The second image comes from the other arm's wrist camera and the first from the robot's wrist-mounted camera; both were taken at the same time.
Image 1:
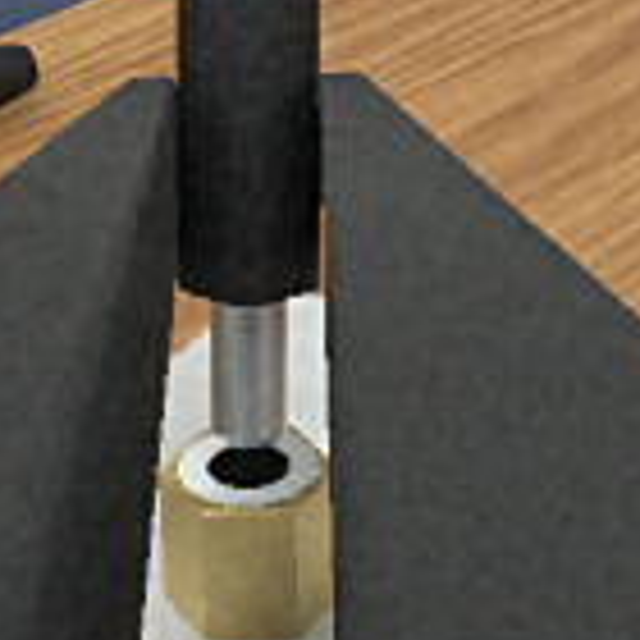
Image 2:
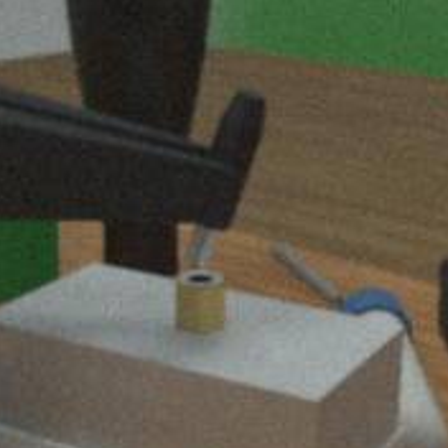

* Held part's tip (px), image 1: (249, 440)
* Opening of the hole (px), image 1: (248, 466)
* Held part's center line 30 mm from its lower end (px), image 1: (247, 14)
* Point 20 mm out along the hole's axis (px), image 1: (239, 216)
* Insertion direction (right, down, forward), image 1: [0.02, 0.92, 0.40]
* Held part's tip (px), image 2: (193, 265)
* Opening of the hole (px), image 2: (200, 278)
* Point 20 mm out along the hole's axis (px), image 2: (201, 193)
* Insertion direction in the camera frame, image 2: [0.00, 0.95, 0.31]
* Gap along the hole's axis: 3 mm
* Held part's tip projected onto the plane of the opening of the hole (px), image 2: (193, 278)
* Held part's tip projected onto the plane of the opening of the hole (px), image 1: (251, 477)
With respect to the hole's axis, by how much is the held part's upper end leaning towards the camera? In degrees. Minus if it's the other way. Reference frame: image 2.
1
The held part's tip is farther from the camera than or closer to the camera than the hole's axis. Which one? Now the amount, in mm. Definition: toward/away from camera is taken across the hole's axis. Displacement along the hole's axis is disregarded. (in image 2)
0 mm
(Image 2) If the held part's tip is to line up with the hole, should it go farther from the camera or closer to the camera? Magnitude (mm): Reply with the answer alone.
0 mm
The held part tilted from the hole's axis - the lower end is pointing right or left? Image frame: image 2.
Left
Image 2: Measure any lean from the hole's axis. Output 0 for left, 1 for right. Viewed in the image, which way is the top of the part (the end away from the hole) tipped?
1
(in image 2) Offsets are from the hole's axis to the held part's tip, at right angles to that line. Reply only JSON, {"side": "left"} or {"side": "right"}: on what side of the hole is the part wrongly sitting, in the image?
{"side": "left"}
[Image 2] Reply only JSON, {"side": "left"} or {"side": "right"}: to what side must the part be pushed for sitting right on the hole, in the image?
{"side": "right"}
